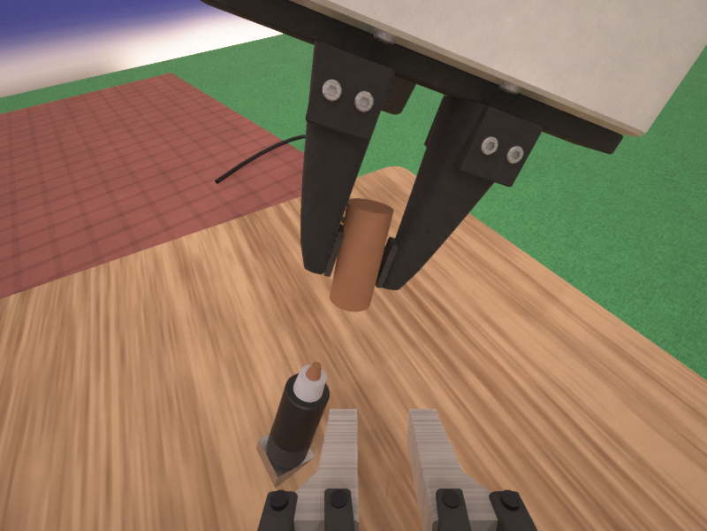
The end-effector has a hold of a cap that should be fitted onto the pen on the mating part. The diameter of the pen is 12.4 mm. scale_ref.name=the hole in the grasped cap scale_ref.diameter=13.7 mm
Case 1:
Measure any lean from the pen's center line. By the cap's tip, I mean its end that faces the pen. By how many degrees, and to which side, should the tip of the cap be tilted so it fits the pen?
7° to the left
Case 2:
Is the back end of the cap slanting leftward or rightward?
It slants leftward.
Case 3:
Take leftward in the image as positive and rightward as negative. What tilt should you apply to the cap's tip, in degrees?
7°
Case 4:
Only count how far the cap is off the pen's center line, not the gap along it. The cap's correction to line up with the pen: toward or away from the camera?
Toward
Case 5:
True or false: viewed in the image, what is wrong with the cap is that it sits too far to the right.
True
